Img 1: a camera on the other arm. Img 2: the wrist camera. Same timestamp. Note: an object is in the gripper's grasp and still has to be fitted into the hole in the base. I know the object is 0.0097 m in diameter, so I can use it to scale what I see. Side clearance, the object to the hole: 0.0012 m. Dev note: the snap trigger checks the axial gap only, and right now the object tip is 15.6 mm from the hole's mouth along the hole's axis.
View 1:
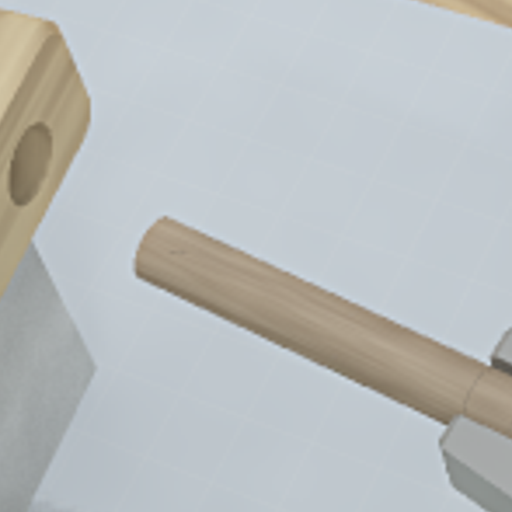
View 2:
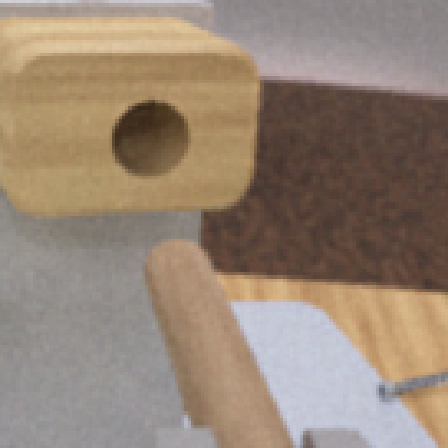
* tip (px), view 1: [154, 247]
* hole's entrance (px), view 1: [30, 164]
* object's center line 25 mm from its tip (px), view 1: [300, 316]
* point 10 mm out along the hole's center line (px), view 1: [94, 180]
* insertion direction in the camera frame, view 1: [-0.92, -0.21, 0.32]
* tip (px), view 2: [176, 271]
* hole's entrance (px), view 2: [150, 139]
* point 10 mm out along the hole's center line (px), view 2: [171, 156]
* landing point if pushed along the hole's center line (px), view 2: [145, 235]
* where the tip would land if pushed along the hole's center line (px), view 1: [57, 221]
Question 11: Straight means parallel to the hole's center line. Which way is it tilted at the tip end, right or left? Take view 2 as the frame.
right
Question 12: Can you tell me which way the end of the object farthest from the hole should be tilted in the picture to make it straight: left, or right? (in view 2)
Right
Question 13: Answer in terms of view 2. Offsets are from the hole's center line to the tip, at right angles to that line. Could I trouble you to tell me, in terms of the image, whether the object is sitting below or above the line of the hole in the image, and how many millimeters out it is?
Below, 15.3 mm
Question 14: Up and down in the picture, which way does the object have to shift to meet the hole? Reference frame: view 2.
Up
